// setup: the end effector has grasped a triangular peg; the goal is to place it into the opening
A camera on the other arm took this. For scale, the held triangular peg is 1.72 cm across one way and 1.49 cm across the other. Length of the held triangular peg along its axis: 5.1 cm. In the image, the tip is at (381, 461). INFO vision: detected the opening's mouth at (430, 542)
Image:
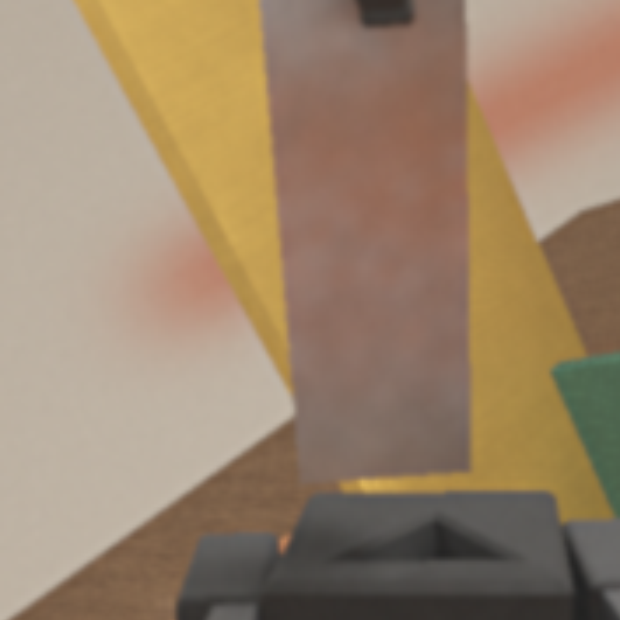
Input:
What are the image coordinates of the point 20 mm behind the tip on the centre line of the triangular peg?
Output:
(372, 261)
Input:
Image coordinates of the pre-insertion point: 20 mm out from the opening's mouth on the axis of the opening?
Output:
(426, 350)
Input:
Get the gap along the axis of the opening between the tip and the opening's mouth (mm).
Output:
8.8
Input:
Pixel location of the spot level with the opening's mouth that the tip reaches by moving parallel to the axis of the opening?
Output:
(384, 542)
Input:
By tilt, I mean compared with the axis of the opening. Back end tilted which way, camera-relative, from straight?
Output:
Toward the camera.
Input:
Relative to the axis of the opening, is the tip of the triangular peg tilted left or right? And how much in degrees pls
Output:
0.6° right
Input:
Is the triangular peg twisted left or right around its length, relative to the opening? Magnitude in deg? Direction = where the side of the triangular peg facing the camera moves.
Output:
9.7° right
